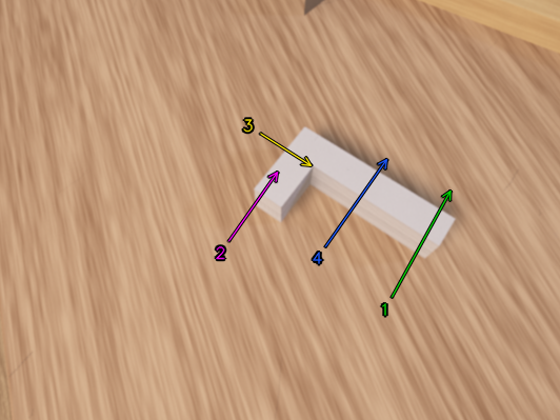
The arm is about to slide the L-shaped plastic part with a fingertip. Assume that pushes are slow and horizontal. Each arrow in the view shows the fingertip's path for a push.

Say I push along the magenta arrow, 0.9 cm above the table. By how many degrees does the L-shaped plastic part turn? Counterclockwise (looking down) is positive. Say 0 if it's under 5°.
-22
